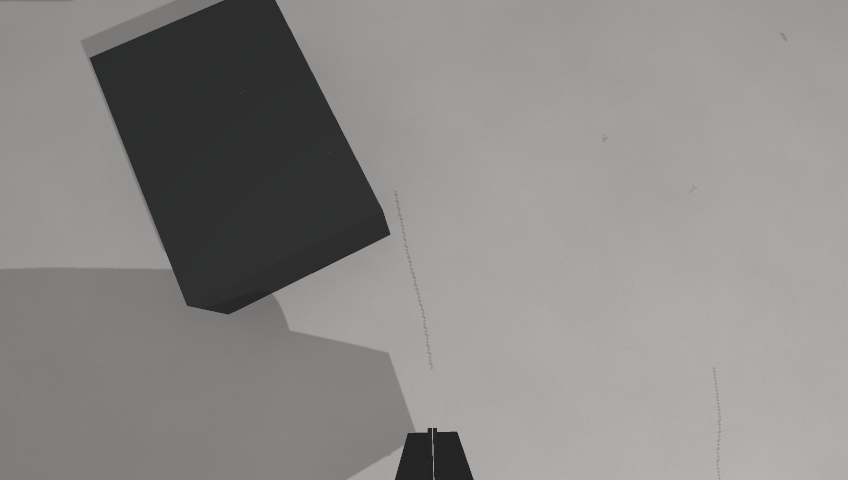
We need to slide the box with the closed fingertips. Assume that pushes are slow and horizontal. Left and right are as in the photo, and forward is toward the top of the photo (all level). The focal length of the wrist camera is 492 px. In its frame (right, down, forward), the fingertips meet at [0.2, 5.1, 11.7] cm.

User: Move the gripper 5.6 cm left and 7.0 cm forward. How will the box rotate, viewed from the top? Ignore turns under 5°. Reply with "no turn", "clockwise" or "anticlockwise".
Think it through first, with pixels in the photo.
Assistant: The push goes from [433, 455] to [225, 180].
In the photo, it goes mostly up.
The center of mass is at [247, 150]. Projected to the push's height, it's at [239, 142].
The push's line passes left of the center of mass.
Pushing up, left of the center of mass, turns it clockwise.
Answer: clockwise
